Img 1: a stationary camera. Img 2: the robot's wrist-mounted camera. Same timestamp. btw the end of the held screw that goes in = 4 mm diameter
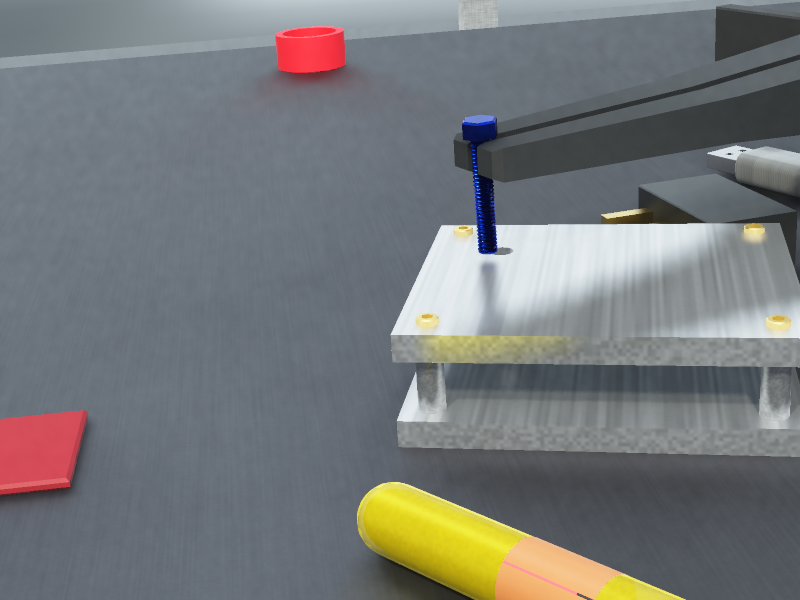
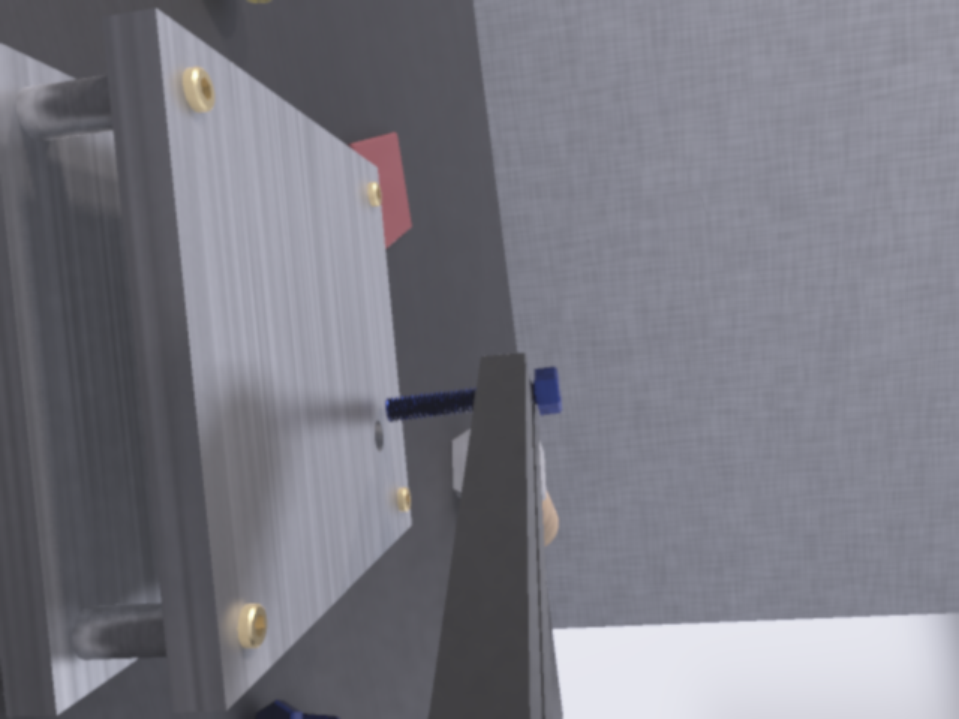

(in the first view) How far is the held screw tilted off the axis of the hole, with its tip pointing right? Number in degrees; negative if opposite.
1
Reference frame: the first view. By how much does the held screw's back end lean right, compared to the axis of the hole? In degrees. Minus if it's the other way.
-1
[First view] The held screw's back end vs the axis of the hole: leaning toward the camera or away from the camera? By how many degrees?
2° toward
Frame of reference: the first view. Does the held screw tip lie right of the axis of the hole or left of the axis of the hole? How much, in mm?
2.6 mm left
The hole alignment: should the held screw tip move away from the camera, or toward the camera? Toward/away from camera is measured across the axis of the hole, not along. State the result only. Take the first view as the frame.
Away
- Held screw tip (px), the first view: (488, 251)
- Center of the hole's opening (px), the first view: (501, 251)
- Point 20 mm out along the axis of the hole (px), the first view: (497, 153)
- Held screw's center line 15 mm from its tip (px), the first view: (483, 178)
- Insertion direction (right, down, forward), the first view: [0.06, 0.93, 0.35]
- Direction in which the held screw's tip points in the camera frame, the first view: [0.09, 0.92, 0.38]
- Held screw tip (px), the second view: (388, 410)
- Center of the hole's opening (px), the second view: (379, 436)
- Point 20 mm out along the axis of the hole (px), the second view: (508, 426)
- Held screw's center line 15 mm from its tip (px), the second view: (483, 398)
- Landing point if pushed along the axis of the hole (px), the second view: (380, 410)
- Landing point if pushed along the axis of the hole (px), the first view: (488, 257)
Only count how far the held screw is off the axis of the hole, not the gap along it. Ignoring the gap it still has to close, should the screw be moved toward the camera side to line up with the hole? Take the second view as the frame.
Yes
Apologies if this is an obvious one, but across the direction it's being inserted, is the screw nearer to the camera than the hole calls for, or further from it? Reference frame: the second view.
further
